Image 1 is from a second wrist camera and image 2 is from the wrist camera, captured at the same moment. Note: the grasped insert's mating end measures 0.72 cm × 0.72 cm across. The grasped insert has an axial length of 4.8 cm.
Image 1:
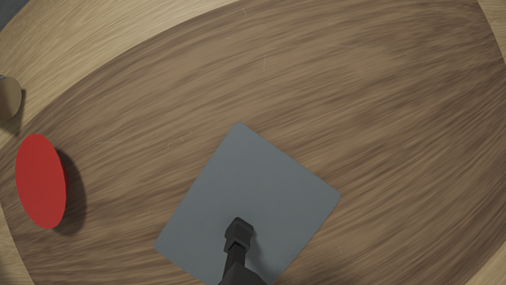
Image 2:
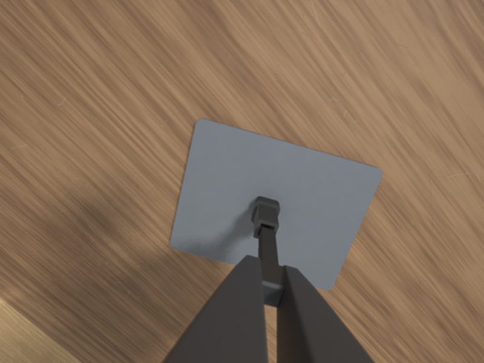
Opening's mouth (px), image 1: [236, 249]
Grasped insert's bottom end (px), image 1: [236, 251]
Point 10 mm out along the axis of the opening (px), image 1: [235, 257]
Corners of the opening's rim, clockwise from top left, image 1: [234, 240], [246, 247], [238, 257], [227, 250]
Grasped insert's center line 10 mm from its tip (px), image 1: [235, 259]
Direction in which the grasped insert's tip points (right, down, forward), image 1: [0.00, 0.01, 1.00]
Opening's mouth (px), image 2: [266, 231]
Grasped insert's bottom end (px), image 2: [266, 234]
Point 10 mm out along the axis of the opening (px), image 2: [266, 240]
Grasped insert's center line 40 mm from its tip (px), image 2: [268, 281]
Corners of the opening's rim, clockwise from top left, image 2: [261, 222], [275, 226], [270, 239], [256, 235]
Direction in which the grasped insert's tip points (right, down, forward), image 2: [0.06, -0.30, 0.95]
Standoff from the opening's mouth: 3 mm
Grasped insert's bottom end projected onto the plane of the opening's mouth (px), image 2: [266, 231]
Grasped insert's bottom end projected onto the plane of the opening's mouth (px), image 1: [237, 248]
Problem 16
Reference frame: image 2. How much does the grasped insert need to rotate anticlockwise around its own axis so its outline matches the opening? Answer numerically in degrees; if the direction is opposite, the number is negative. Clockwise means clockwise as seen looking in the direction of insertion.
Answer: 0.0
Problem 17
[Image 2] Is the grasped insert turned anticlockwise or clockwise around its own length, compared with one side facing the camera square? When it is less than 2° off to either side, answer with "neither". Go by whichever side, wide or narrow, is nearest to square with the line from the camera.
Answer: Clockwise
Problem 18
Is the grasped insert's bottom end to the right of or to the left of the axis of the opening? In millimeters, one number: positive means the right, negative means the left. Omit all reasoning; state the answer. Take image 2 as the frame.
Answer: 0
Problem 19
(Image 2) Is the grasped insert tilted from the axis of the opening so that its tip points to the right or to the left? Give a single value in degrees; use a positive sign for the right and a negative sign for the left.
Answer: -0.2
